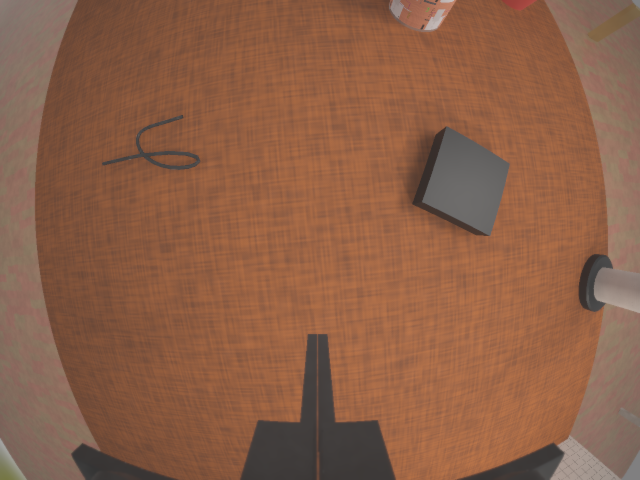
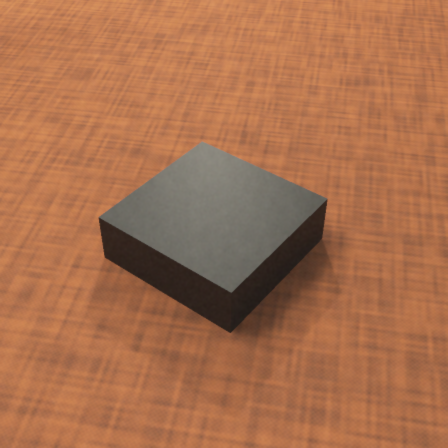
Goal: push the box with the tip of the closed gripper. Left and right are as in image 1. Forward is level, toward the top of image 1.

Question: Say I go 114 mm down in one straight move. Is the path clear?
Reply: Yes
